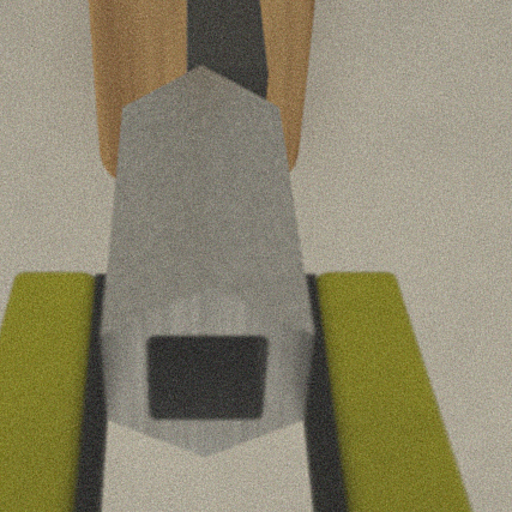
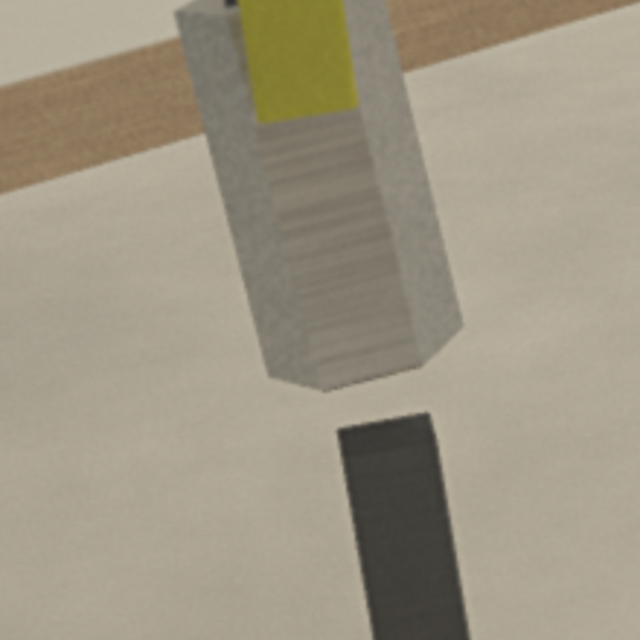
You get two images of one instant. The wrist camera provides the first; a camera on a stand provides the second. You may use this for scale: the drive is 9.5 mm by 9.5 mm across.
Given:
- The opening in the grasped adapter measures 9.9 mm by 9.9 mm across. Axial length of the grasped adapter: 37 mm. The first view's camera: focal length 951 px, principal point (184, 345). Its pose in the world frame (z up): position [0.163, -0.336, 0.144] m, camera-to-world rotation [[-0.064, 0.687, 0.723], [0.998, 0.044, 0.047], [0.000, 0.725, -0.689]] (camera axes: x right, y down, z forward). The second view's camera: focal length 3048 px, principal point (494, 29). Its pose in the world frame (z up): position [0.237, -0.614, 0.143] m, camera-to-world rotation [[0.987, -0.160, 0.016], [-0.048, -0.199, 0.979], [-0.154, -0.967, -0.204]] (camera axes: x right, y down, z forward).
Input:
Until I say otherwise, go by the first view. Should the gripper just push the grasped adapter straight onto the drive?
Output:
Not yet. Swing the grasped adapter's rear end 4.1° away from the viewer, pivoting on its leading end. Shift the grasped adapter 3.2 mm to the right and 0.8 mm away from the viewer. Then push it straight on.
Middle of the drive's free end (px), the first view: (226, 103)
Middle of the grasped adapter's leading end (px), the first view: (200, 145)
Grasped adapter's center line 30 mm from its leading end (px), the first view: (205, 321)
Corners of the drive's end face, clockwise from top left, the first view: (187, 67), (269, 67), (263, 137), (186, 137)
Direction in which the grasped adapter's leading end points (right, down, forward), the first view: [0.00, -0.67, 0.74]
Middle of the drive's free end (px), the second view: (386, 435)
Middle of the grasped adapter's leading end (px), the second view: (367, 354)
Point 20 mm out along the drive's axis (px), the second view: (353, 241)
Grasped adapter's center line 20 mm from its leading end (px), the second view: (318, 160)
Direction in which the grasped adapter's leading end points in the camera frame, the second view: [0.22, 0.95, 0.21]
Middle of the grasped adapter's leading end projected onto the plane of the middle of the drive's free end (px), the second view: (382, 446)
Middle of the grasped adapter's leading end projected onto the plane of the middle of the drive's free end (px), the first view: (199, 99)
